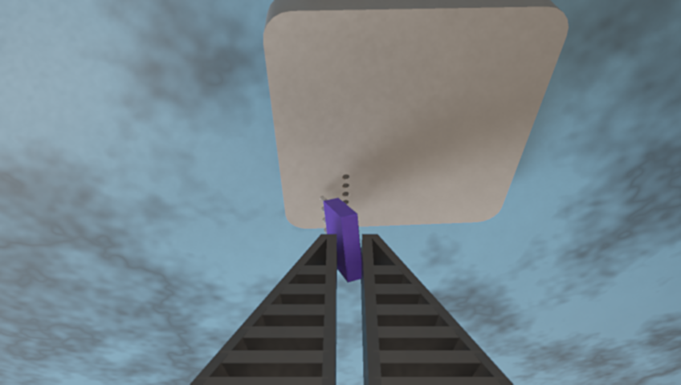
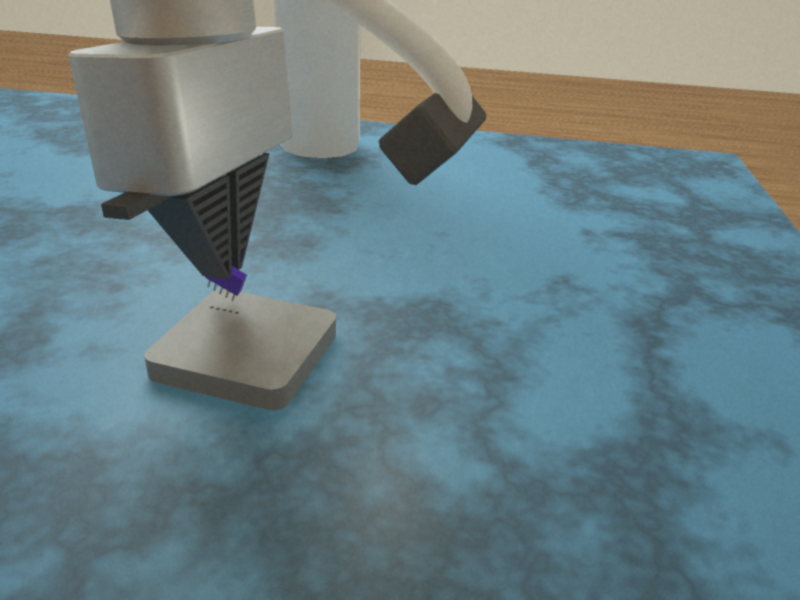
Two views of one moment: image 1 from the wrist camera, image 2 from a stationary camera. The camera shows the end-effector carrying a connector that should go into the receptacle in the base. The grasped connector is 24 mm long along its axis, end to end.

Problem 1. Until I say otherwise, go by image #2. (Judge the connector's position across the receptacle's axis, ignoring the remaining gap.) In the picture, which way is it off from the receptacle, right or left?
left
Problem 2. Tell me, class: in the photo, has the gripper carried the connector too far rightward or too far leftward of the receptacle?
It has carried it too far leftward.
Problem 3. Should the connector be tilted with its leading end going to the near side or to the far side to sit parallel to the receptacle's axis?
Near side
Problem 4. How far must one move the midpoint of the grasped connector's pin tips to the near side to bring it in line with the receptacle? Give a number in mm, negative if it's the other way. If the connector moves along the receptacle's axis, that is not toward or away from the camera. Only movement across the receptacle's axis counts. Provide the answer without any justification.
+8.7
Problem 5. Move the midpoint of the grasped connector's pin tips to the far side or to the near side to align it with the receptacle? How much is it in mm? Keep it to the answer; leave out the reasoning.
Near side, 8.7 mm
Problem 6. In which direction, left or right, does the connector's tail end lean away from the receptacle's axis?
Right
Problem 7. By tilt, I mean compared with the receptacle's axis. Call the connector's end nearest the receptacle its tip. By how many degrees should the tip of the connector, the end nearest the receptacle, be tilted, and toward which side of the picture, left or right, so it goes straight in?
12.2° to the right
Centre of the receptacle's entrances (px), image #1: x=345, y=194
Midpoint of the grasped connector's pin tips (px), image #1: x=324, y=219
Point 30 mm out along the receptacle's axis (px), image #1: x=353, y=276
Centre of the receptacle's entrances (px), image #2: x=224, y=309
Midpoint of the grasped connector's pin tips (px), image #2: x=220, y=293
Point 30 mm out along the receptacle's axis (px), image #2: x=219, y=257
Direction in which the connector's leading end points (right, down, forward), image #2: [-0.37, 0.51, 0.78]
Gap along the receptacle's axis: 4.9 mm
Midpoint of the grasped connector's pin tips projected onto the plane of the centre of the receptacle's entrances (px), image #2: x=221, y=301
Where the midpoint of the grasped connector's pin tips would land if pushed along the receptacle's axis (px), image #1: x=324, y=208
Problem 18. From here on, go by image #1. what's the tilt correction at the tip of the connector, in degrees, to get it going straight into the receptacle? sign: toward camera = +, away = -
+26.5°
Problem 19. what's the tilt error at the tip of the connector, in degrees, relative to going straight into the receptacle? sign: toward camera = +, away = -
-26.5°
